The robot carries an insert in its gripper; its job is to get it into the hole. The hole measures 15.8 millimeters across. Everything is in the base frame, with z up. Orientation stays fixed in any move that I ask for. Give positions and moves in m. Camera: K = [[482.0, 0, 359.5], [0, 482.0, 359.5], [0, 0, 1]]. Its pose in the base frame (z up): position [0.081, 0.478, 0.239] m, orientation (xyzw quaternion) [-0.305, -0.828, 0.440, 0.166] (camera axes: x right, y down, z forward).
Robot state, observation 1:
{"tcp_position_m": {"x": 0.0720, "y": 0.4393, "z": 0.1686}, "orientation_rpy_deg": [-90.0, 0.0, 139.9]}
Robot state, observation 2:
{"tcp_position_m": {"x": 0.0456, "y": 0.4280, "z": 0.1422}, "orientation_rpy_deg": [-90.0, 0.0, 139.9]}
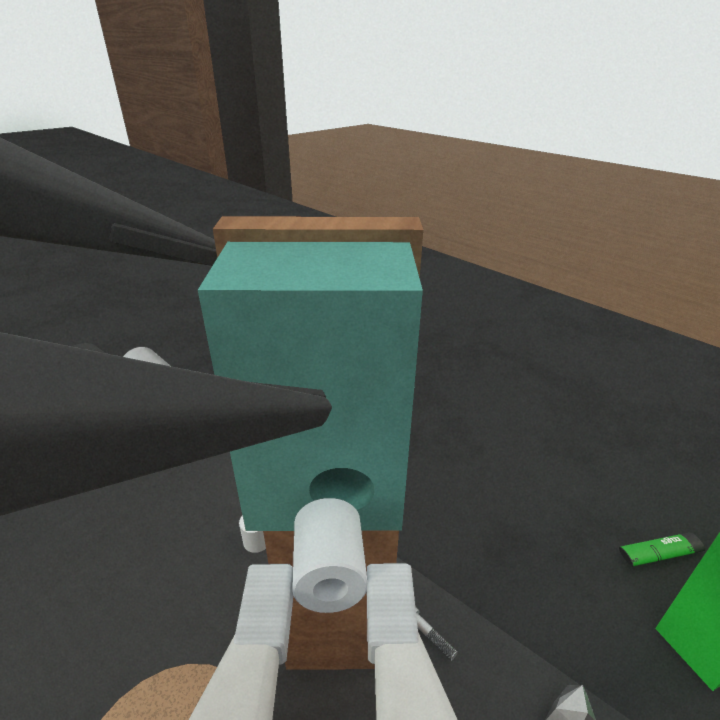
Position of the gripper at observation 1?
{"x": 0.0720, "y": 0.4393, "z": 0.1686}
